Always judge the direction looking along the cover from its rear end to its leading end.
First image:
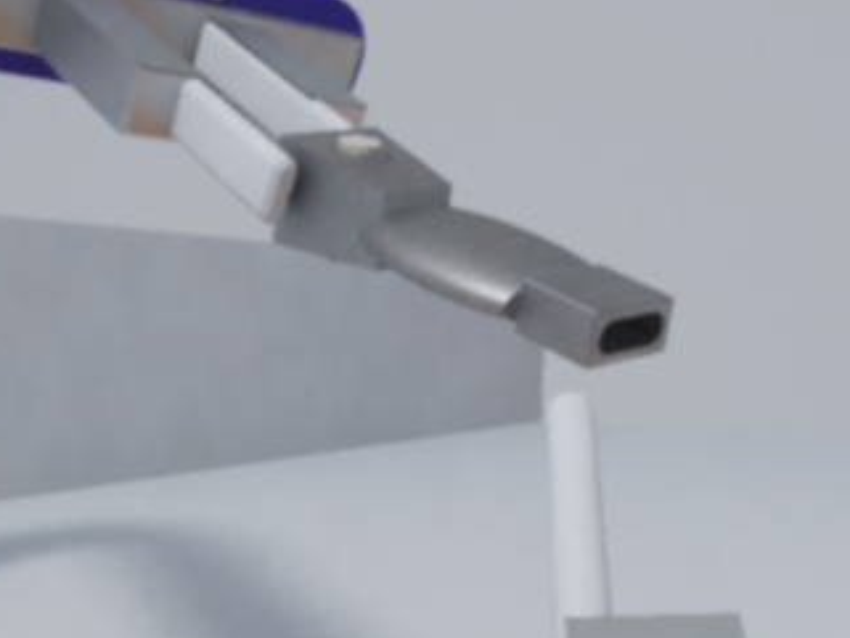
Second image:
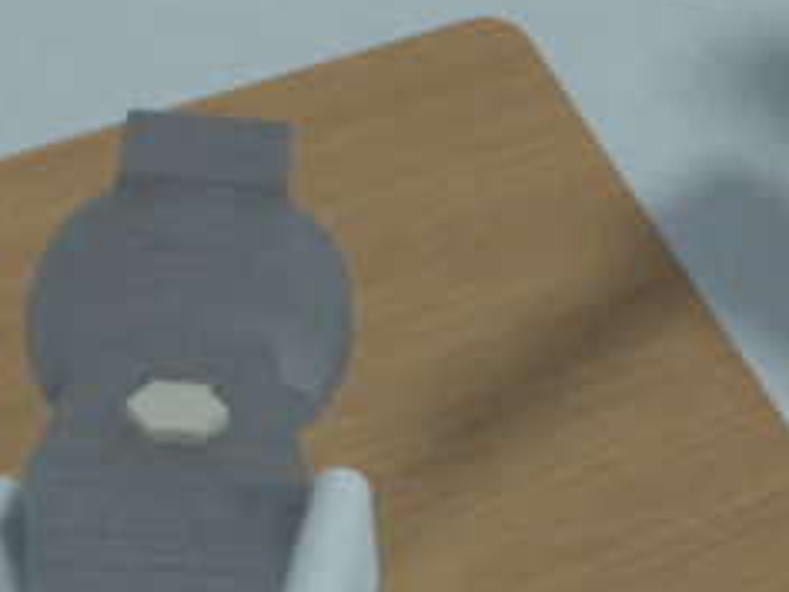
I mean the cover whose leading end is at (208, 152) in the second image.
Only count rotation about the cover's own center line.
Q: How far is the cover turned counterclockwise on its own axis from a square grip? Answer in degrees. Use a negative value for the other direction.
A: -10
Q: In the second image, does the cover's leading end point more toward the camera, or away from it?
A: Away
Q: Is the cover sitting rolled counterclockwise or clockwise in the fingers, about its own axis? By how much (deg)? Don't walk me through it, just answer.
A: 10° clockwise
